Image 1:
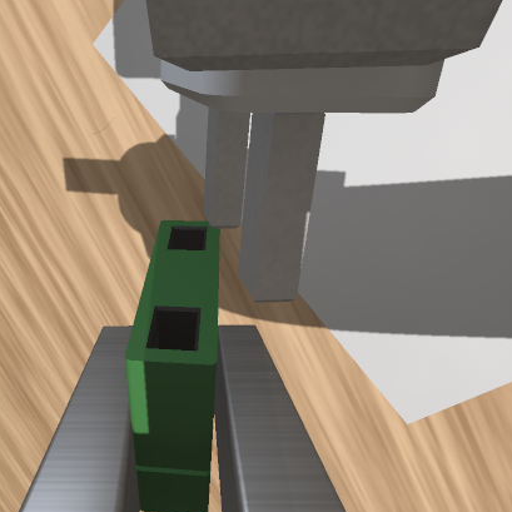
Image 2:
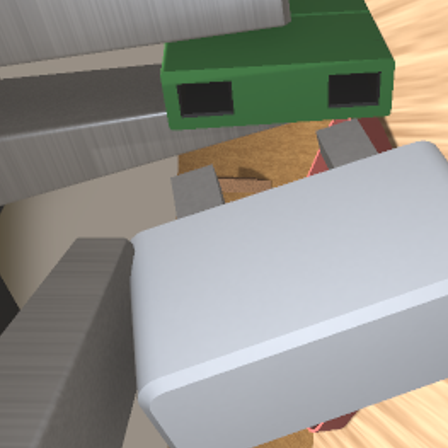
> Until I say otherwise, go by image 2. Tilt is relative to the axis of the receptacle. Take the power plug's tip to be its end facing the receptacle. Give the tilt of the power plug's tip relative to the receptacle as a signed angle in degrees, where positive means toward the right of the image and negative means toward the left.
-8°

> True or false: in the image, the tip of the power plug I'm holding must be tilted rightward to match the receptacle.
True

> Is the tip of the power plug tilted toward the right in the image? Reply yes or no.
no

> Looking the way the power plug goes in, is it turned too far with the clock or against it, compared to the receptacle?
Against it

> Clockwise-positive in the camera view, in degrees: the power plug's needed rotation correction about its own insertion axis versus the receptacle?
11°

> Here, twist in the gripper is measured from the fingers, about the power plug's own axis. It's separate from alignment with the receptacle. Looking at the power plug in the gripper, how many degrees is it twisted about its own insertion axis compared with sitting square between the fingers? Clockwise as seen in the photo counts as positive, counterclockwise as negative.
-11°

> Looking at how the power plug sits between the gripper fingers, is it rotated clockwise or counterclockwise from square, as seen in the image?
Counterclockwise

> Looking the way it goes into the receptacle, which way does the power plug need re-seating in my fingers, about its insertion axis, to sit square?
Clockwise

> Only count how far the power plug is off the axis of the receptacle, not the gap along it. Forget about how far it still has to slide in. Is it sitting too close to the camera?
No

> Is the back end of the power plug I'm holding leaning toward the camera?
No.

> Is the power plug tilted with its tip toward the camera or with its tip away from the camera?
It's tilted 2° with its tip toward the camera.

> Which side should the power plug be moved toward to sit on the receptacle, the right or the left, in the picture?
right
